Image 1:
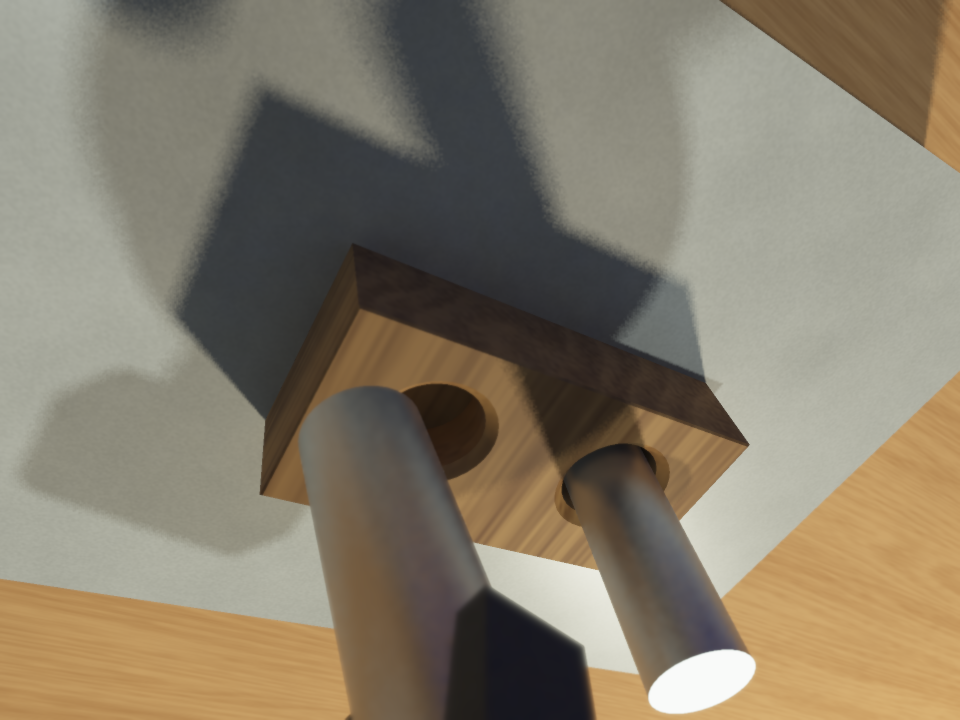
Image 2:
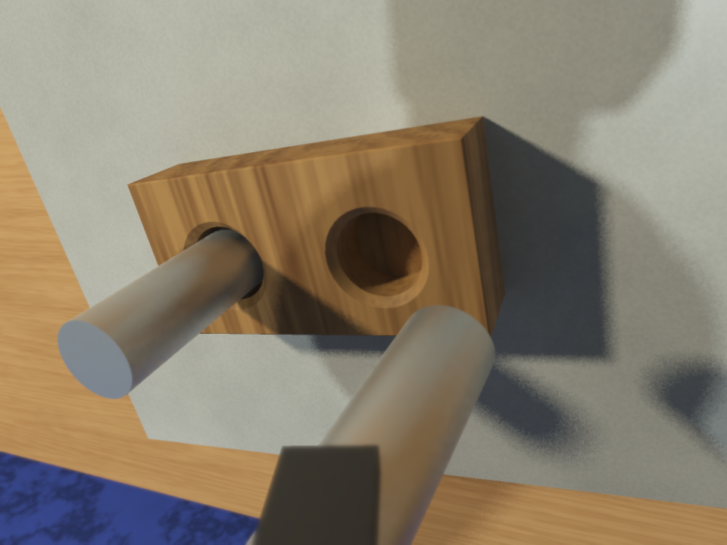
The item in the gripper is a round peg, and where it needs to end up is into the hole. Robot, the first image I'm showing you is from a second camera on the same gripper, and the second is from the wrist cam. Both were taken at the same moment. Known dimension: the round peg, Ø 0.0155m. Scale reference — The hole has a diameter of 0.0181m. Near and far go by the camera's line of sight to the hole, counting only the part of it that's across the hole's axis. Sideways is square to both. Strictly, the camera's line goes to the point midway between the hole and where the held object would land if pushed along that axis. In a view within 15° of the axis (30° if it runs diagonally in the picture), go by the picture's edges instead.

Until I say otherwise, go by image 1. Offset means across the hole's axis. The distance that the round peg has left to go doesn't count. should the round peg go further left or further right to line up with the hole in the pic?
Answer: further right
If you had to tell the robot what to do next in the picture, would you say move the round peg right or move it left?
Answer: I'd say move it right.
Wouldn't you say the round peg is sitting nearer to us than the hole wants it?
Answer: Yes
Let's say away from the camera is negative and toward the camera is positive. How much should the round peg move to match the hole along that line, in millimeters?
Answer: -17 mm
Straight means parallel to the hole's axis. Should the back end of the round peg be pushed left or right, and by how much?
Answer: Left, 8°
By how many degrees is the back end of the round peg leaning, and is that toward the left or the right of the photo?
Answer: 8°, toward the right.
